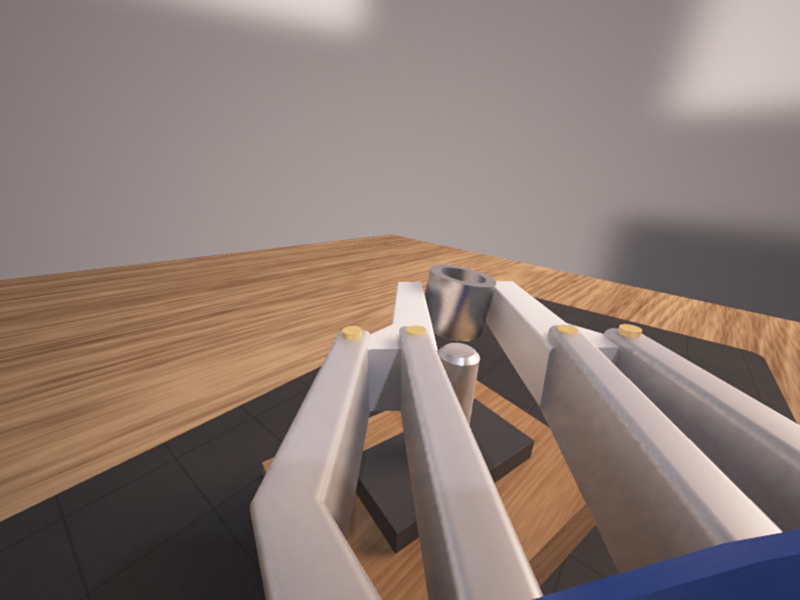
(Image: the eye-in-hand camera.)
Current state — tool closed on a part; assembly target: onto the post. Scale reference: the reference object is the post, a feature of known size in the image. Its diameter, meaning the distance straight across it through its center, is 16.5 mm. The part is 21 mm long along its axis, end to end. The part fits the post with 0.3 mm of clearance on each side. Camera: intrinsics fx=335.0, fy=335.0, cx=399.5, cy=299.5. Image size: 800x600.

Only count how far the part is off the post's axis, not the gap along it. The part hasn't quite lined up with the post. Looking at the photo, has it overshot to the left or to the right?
It has overshot to the left.
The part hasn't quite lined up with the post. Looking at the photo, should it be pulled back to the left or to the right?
It should be pulled back to the right.
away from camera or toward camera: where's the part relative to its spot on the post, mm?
toward camera, 2.4 mm
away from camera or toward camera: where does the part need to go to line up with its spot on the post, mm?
away from camera, 2.4 mm
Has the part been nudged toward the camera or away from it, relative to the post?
Toward it
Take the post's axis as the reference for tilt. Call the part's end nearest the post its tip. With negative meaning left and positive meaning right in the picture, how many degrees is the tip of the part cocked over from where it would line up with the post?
-7°
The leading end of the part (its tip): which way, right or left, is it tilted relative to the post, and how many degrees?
Left, 7°
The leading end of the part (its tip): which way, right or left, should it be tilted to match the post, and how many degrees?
Right, 7°
